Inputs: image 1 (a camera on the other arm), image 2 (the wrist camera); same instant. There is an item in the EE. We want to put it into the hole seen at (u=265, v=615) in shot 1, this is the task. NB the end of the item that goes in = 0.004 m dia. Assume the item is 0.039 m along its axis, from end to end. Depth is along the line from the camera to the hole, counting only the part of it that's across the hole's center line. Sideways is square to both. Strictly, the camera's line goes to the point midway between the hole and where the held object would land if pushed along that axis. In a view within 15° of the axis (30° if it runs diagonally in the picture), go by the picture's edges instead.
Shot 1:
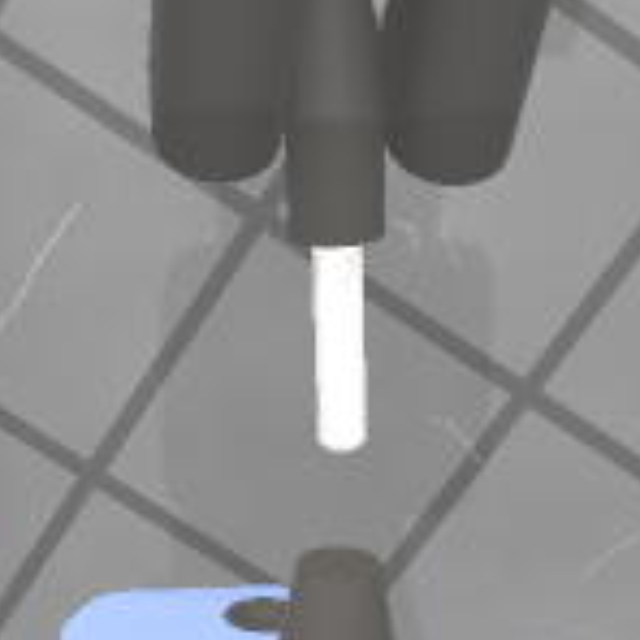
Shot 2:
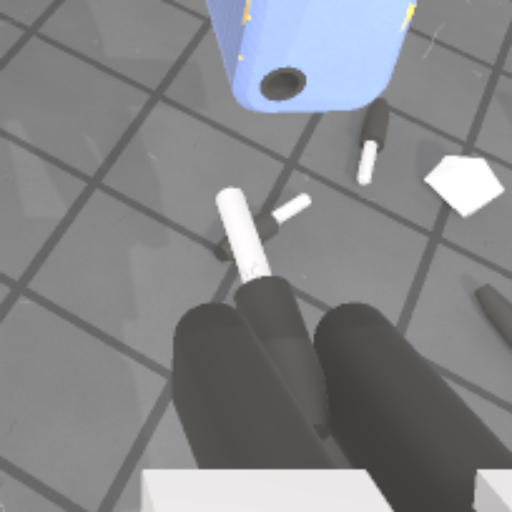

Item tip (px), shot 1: (342,445)
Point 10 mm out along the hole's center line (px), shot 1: (266,499)
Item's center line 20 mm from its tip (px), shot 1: (336,209)
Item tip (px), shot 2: (228,193)
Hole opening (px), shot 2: (282,84)
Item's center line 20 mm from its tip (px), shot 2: (266,305)
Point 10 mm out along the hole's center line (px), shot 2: (299,133)
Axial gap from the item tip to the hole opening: 9.5 mm
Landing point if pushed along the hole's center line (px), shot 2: (215,146)
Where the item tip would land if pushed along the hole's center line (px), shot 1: (339,549)

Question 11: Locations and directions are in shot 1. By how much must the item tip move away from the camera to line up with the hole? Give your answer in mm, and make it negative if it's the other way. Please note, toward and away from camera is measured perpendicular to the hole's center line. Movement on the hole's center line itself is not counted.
-13.7

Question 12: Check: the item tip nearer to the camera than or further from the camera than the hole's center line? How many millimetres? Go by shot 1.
Further, 13.7 mm

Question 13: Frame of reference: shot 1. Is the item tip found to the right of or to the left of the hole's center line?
Right

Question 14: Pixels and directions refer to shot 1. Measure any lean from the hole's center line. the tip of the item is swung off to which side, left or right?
right

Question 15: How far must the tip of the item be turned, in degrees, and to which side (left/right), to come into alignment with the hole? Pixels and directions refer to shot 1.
3.2 degrees, left

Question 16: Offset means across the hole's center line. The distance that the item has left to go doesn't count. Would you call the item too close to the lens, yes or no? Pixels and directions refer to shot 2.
No
